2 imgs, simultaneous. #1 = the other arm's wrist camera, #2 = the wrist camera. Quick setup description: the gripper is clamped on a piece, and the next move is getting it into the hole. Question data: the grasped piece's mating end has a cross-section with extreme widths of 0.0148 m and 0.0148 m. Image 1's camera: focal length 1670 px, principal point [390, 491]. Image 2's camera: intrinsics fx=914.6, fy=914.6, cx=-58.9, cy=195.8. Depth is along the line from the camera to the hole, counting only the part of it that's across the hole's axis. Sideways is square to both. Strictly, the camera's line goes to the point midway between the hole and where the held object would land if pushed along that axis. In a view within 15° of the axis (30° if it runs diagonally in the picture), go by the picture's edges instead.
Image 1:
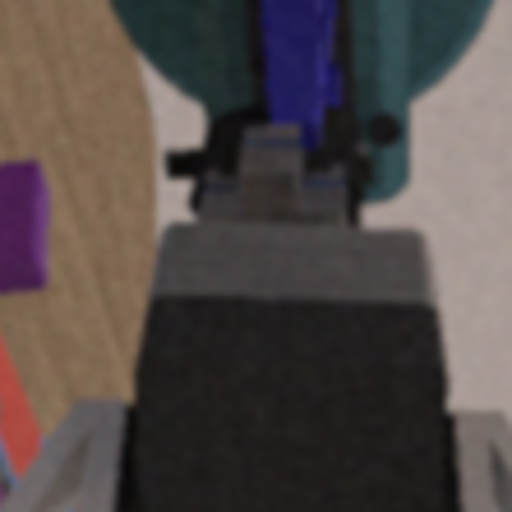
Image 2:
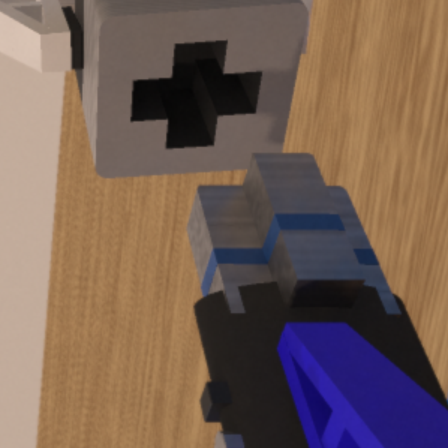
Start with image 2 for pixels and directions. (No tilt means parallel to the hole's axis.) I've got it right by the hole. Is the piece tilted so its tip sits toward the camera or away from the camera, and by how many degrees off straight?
Tip toward the camera, 4°
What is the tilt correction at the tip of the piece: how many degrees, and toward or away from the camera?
4° away from the camera
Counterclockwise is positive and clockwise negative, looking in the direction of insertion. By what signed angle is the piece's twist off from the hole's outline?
-5°
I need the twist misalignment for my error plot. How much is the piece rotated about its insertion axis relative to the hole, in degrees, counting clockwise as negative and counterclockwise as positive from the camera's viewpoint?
-5°
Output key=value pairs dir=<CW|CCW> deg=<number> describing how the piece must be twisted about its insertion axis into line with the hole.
dir=CCW deg=5
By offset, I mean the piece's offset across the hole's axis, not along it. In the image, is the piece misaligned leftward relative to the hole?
No
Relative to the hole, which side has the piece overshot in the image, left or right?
Right
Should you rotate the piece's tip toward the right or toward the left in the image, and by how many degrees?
Toward the left, 3°
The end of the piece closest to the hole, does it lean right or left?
It leans right.
